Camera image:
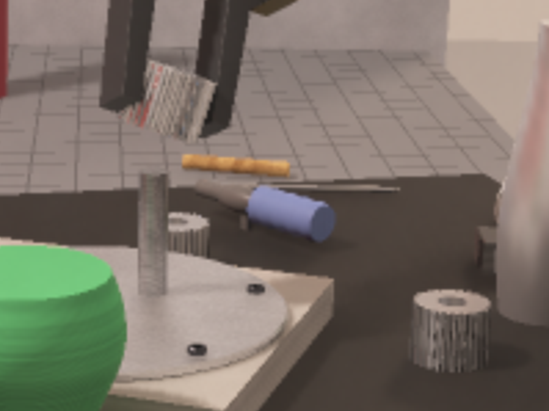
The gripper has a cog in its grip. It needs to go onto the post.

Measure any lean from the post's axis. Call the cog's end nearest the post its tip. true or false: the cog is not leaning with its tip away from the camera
true
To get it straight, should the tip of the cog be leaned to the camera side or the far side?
Lean it 8.4° to the far side.
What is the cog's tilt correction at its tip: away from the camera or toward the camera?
The tip needs 8.4° away from the camera.
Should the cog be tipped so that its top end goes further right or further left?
left
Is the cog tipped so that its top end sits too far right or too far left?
right
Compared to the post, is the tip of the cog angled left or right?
Left.
